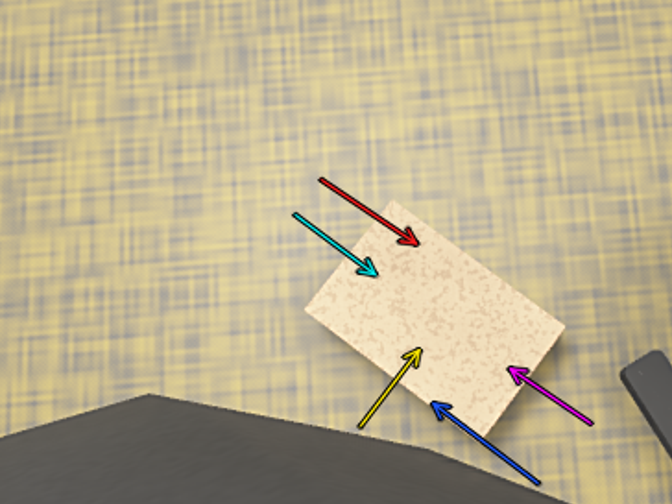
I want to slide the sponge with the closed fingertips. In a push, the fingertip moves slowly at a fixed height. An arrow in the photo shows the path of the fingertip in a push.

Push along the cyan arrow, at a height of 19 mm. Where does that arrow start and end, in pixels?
From (295, 214) to (374, 274)

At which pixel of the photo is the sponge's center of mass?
(437, 322)

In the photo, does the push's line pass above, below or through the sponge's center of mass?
Through it

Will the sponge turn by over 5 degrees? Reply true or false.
false
